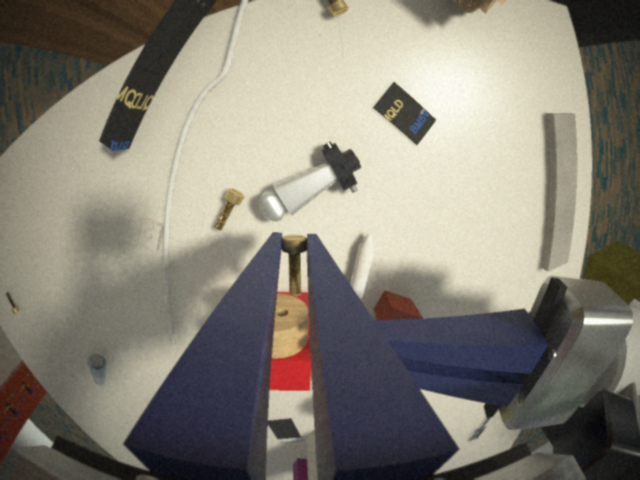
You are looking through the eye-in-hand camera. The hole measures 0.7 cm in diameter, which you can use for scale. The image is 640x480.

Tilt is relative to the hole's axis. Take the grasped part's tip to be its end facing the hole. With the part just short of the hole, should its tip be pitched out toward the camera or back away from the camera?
Back away from the camera

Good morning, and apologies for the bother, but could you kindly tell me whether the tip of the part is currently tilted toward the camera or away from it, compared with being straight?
Toward

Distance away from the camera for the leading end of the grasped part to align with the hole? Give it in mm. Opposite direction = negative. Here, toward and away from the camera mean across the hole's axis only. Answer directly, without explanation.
8.4

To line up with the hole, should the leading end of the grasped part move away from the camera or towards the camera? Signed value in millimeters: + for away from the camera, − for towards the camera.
8.4

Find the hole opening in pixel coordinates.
(282, 312)

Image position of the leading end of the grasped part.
(295, 293)

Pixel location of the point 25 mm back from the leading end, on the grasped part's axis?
(294, 242)

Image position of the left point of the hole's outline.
(275, 312)

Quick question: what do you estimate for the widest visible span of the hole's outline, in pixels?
13 px

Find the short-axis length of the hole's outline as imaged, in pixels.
8 px

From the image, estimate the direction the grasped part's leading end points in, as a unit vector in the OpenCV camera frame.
[-0.01, 0.97, 0.26]

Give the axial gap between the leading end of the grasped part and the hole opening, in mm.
17.3 mm

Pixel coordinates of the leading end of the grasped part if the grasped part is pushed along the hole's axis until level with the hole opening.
(295, 321)

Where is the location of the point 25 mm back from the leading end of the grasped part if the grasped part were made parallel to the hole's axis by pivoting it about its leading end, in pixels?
(295, 244)

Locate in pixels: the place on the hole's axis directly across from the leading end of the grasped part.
(281, 284)
